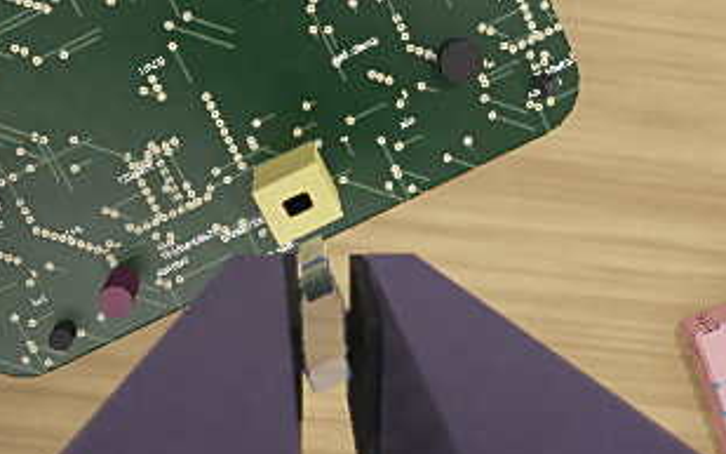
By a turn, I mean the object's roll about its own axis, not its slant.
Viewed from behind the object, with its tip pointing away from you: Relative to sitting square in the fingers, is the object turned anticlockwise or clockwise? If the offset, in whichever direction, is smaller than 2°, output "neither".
anticlockwise
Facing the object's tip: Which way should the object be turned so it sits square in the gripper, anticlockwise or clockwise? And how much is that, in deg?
anticlockwise, 27°
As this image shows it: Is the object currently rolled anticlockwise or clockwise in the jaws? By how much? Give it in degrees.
anticlockwise, 27°
